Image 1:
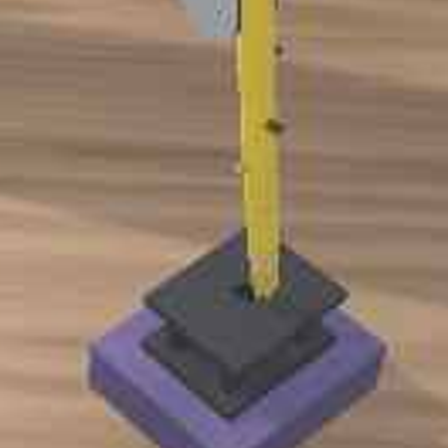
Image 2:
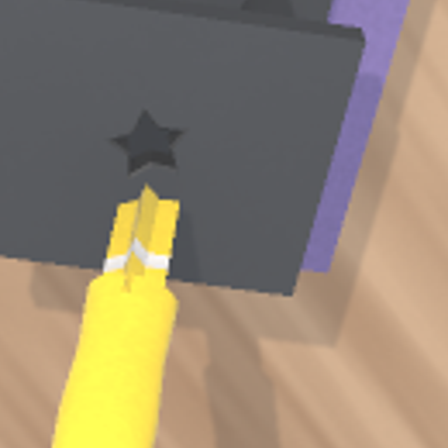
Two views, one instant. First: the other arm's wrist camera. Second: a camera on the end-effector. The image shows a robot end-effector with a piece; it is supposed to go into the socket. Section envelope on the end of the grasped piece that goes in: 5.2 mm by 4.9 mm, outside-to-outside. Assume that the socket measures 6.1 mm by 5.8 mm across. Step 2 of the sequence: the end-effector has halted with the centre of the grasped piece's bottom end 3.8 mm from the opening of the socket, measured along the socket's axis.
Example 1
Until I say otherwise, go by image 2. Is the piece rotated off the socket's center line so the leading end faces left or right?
Right
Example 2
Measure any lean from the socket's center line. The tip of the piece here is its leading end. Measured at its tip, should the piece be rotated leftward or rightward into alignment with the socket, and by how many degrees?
Leftward, 9°
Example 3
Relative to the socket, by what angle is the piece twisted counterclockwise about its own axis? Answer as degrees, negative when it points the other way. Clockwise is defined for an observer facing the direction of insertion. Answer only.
0
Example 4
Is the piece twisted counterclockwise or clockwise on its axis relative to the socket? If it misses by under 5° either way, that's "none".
none
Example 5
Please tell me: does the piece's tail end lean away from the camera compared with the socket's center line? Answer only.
No
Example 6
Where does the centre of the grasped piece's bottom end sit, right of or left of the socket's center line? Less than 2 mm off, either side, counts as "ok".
ok
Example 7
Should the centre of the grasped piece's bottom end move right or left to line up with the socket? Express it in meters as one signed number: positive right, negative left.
0.0006
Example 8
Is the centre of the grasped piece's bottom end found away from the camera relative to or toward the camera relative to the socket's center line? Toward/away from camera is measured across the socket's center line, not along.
Away
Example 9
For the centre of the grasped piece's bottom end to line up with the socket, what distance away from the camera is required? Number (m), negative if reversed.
-0.0040
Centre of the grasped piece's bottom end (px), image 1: (264, 289)
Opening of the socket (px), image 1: (245, 292)
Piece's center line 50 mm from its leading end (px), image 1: (258, 117)
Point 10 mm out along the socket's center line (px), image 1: (251, 258)
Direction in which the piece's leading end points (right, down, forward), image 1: [0.16, 0.52, 0.84]
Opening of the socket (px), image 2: (149, 146)
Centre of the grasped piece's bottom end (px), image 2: (150, 211)
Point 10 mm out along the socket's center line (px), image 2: (157, 209)
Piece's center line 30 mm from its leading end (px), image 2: (107, 419)
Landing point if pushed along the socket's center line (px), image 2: (147, 187)
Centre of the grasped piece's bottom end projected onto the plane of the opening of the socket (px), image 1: (262, 302)
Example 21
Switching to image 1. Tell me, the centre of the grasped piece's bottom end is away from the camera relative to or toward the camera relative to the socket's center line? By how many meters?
Toward, 0.0019 m
